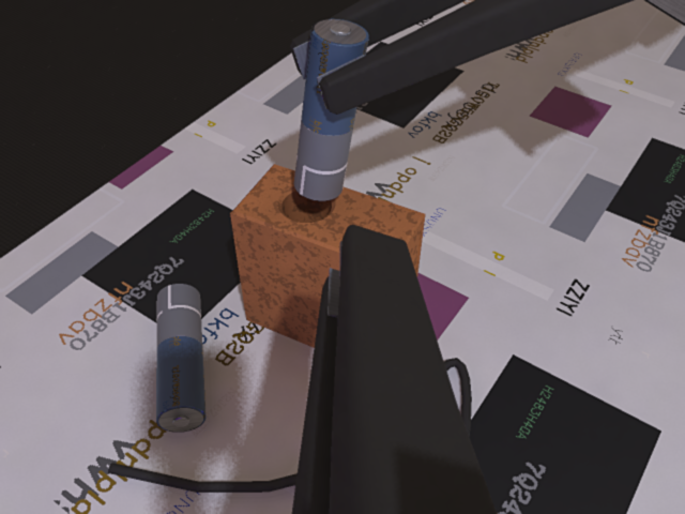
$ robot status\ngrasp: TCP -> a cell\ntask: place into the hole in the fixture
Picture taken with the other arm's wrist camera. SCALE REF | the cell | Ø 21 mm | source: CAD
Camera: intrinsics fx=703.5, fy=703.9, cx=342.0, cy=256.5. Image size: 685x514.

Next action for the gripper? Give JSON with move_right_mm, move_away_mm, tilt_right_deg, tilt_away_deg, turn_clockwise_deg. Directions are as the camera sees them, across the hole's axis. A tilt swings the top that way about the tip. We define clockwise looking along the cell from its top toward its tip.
{"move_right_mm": -5.2, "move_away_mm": -2.1, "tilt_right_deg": -8, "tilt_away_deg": -3, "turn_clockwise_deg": 0}
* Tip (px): [318, 185]
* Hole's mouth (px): [306, 202]
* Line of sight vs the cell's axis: 52.9°
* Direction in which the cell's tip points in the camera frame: [-0.14, 0.72, 0.68]
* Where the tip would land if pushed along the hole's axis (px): [318, 199]
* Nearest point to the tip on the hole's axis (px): [306, 189]
